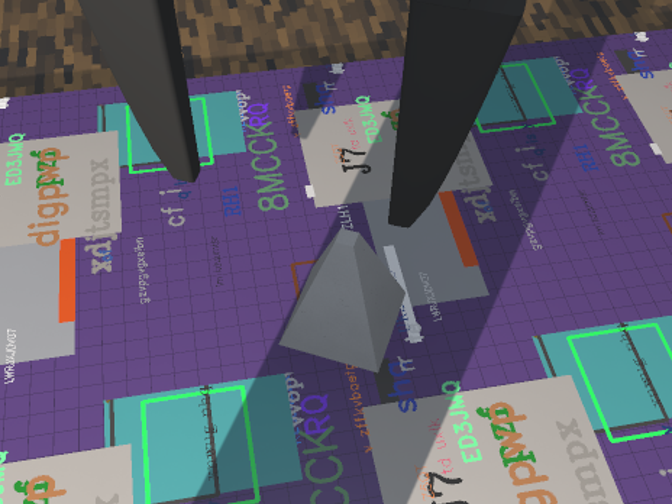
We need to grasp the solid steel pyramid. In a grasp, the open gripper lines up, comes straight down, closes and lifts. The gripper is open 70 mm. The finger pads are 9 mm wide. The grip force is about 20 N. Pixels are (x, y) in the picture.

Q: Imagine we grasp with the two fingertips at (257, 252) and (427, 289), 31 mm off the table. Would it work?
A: Yes.
